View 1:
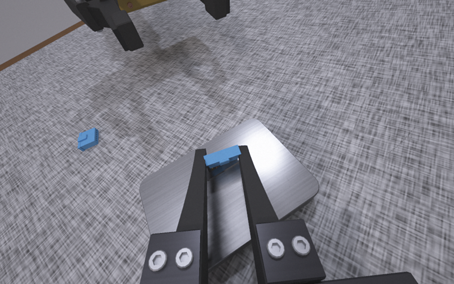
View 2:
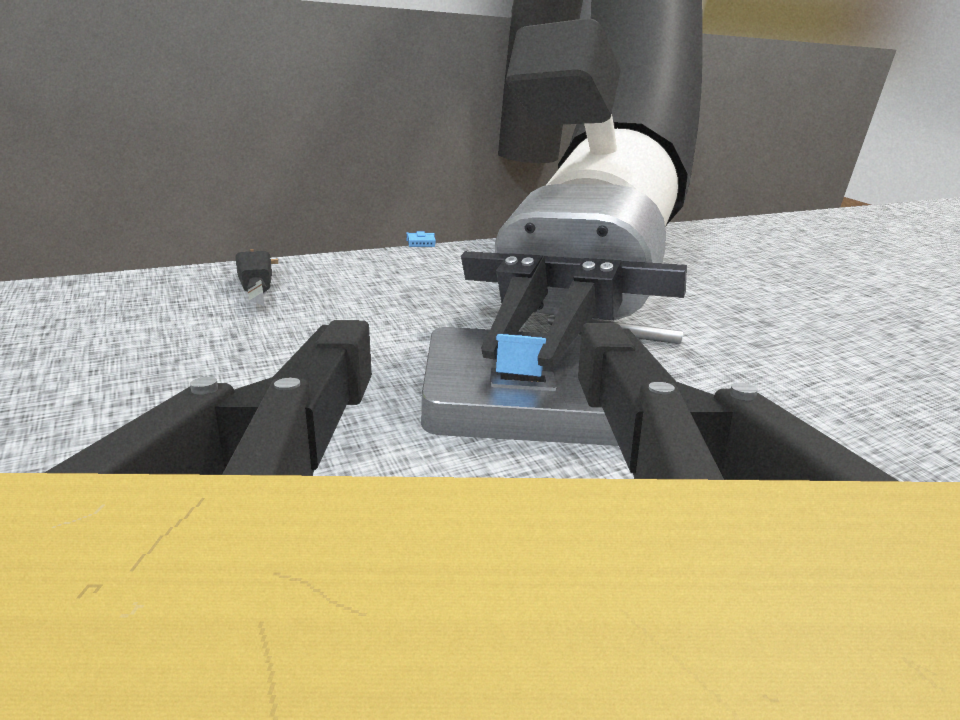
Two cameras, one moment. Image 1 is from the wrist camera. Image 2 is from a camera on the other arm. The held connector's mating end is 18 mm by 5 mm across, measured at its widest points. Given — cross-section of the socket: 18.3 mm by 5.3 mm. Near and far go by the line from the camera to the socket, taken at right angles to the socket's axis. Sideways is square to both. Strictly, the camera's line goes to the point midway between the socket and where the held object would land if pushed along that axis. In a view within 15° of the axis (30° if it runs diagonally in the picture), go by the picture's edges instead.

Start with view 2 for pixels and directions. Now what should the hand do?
Swing the held connector's tail end 2.1° right and 20.3° toward the camera, pivoting on its bottom. Roll it 11.8° counterclockwise, as seen from its tail end. Move the held connector 1.8 mm right. Then push it straight in.
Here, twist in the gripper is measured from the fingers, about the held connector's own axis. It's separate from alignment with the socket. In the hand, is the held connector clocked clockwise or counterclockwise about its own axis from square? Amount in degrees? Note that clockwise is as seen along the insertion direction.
14.2° counterclockwise
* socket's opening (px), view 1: (220, 161)
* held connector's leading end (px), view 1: (222, 159)
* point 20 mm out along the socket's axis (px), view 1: (212, 144)
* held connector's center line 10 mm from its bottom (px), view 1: (222, 156)
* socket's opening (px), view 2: (523, 377)
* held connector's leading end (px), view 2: (519, 373)
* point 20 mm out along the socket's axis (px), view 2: (528, 333)
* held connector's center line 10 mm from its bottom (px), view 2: (521, 348)
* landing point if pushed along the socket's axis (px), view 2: (518, 376)
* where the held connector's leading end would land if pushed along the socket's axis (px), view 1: (223, 161)
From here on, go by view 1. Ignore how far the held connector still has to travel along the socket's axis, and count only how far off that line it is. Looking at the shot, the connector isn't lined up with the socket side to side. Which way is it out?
Right
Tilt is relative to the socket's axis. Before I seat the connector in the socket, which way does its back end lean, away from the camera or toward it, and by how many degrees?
Toward the camera, by 20.2 degrees.
